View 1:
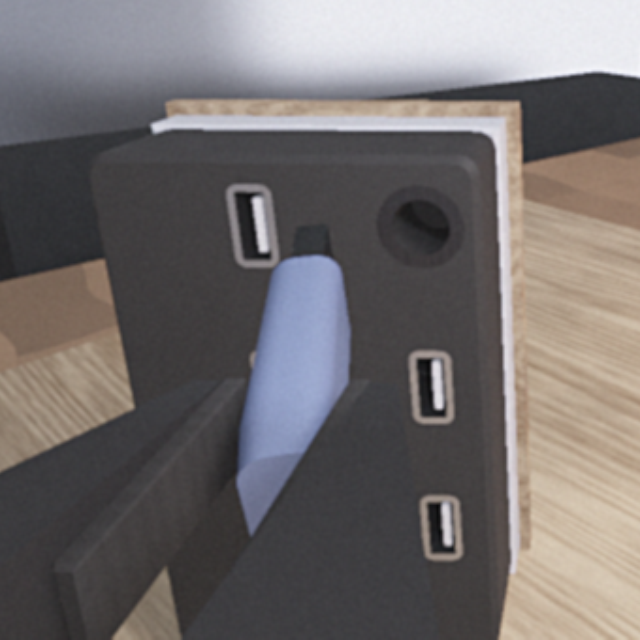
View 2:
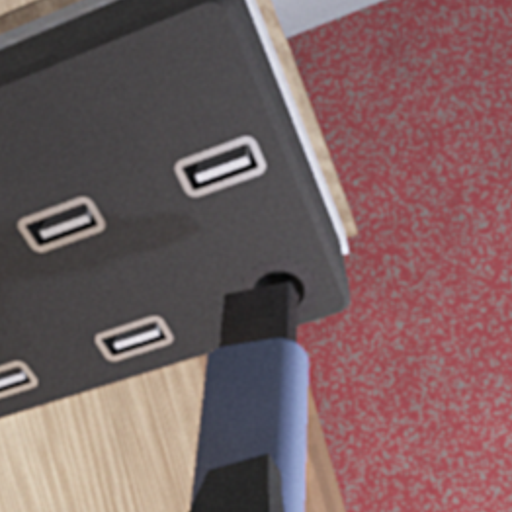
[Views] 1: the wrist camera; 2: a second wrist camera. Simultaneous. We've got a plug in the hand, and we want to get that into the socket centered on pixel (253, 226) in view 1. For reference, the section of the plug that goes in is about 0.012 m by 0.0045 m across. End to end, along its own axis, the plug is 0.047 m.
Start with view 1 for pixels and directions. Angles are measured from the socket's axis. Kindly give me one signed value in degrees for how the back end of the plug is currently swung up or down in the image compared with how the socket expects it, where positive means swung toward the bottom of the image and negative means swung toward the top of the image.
+10.6°

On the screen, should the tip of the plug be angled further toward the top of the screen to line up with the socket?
No

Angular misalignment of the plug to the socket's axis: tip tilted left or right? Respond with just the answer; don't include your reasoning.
Left

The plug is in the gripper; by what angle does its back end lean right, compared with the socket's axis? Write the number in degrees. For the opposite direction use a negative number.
15.8

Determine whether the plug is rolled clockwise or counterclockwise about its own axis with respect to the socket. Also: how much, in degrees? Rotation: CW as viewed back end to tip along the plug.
Clockwise, 0.4°

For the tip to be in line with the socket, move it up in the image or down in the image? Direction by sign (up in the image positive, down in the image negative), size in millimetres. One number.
-0.6

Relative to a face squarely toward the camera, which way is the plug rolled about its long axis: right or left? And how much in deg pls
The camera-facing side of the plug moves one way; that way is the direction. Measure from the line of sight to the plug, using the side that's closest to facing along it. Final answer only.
Left, 12.6°
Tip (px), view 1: (317, 258)
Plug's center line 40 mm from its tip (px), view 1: (294, 457)
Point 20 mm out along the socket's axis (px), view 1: (191, 272)
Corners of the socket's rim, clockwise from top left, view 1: (233, 191), (263, 191), (272, 260), (243, 260)
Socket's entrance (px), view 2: (220, 167)
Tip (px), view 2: (261, 294)
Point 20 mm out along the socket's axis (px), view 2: (216, 227)
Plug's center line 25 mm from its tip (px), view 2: (251, 430)
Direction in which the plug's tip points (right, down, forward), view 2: [0.05, -0.81, 0.58]
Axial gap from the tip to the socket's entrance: 16.1 mm
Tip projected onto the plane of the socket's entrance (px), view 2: (260, 243)
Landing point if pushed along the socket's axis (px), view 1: (352, 223)

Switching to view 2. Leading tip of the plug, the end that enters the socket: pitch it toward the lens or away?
Away

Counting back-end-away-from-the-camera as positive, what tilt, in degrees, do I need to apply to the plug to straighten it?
-18.9 degrees
